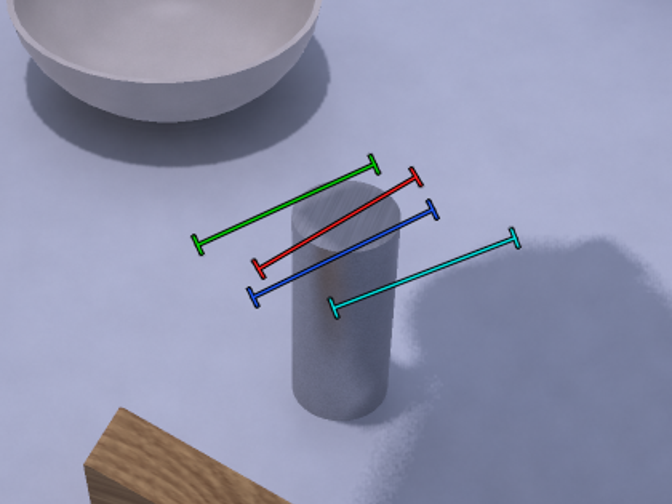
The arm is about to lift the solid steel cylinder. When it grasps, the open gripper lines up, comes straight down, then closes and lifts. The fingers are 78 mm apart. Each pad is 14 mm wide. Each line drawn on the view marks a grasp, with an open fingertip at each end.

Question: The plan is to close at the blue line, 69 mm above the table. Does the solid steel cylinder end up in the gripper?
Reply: Yes.
